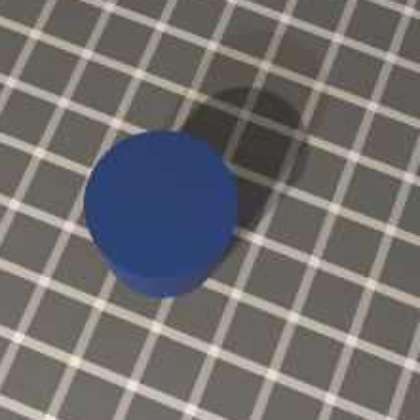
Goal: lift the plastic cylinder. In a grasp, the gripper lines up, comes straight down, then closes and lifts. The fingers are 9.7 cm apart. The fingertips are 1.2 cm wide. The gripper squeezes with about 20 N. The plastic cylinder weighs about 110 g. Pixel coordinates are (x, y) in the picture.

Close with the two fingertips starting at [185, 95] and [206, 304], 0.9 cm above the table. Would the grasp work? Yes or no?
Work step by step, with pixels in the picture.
Way in: clear.
The fingers overlap it by 3.7 cm from their tips.
Width at the pads: 5.2 cm
Once gripped, the pads press on it about 10° from head-on.
Weight: about 110 g
Center of mass: [162, 221], 1.6 cm horizontally from the middle of where it's gripped
The pads can hold that.
Answer: Yes
